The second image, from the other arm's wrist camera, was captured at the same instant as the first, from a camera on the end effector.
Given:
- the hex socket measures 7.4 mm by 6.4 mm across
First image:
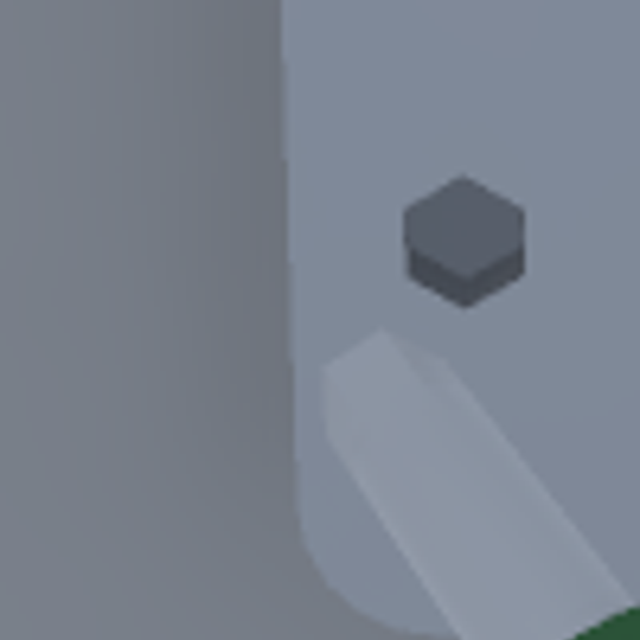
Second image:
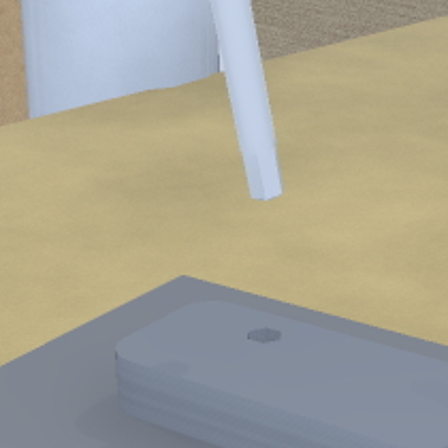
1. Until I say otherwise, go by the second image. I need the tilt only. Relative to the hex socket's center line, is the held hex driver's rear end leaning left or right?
left
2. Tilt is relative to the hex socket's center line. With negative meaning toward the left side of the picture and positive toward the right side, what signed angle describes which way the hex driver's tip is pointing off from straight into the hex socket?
+10°
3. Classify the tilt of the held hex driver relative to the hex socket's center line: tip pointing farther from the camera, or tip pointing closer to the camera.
farther
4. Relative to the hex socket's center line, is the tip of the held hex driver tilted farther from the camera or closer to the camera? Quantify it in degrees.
9° farther
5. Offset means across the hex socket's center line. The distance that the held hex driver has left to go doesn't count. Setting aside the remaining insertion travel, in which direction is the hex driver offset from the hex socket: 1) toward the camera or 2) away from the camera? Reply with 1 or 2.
2
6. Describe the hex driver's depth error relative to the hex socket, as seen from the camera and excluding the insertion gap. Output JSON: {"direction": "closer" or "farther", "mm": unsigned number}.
{"direction": "farther", "mm": 4.2}
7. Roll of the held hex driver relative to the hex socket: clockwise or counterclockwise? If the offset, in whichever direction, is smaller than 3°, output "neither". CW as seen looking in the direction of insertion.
neither
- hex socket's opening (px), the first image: (464,242)
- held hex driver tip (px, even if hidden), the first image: (382,394)
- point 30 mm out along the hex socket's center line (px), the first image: (460,368)
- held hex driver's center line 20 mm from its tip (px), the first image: (470,516)
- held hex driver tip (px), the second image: (267,193)
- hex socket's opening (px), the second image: (264,335)
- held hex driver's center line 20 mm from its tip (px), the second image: (248,96)
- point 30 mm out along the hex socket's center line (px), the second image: (263,188)
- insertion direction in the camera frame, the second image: [0.01, 0.88, 0.47]
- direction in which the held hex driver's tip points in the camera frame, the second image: [0.17, 0.79, 0.58]
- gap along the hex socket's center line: 27.6 mm
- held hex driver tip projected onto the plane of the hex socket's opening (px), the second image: (268,326)
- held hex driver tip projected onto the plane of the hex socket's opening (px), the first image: (394,276)
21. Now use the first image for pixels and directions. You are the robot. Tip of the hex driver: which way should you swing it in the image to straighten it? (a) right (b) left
a
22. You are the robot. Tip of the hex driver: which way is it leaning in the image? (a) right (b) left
b
